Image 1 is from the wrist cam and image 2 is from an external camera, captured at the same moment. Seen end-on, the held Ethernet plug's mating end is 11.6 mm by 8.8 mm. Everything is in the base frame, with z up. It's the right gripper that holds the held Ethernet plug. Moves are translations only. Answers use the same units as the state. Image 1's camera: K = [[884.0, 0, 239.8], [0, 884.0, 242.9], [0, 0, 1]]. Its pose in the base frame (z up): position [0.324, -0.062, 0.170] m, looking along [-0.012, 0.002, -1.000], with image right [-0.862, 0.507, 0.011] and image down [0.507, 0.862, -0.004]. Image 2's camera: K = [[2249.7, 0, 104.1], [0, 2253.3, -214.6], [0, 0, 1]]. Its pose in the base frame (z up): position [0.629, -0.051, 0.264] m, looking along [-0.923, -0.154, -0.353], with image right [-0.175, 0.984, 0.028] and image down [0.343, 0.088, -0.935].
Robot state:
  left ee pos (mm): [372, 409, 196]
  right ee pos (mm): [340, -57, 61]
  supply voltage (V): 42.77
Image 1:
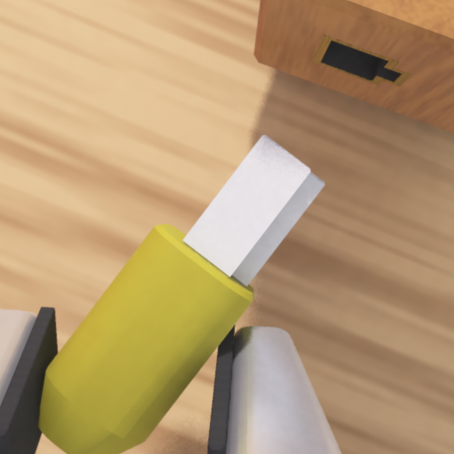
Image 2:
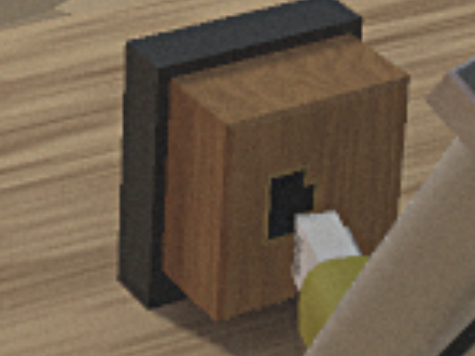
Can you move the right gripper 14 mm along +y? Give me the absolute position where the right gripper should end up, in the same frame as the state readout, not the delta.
[340, -43, 61]

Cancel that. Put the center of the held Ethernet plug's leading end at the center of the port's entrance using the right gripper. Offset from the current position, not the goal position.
[-12, -6, -1]
